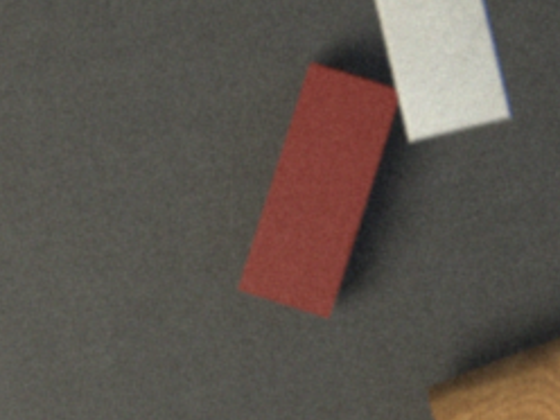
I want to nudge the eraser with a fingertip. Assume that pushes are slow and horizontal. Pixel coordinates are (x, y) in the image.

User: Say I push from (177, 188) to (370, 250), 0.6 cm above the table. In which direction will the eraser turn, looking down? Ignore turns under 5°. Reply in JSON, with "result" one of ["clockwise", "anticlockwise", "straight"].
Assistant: {"result": "anticlockwise"}
